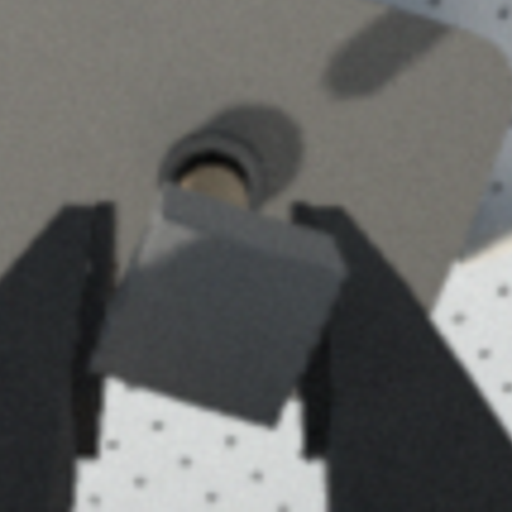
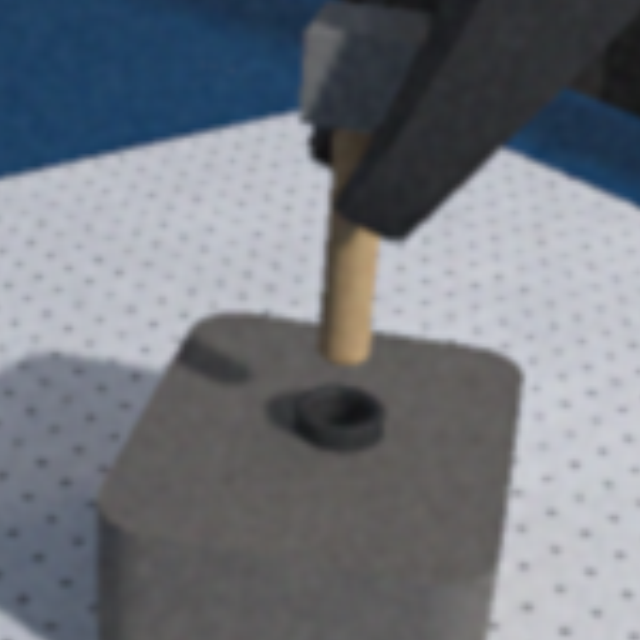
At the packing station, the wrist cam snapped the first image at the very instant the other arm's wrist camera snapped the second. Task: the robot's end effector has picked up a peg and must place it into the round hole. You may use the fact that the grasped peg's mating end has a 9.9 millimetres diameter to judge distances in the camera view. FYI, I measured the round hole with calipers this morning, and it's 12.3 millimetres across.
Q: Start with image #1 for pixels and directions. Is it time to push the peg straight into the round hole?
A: Yes. It's lined up and straight, so guide it straight in.

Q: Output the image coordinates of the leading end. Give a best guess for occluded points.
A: (212, 195)

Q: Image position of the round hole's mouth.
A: (212, 185)

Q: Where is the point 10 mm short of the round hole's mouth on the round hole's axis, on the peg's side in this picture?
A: (212, 198)

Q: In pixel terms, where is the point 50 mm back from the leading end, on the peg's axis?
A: (215, 286)

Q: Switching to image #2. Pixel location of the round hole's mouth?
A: (340, 406)

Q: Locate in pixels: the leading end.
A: (342, 356)

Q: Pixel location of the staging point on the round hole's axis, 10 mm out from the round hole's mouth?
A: (345, 360)

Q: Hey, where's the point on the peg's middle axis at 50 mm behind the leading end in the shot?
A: (364, 103)

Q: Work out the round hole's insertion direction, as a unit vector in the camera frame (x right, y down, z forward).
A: [-0.09, 0.90, 0.43]

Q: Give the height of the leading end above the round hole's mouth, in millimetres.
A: 11 mm

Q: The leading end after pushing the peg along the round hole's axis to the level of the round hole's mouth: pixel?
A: (337, 406)

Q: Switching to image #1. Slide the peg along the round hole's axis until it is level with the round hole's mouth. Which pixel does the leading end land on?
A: (211, 181)
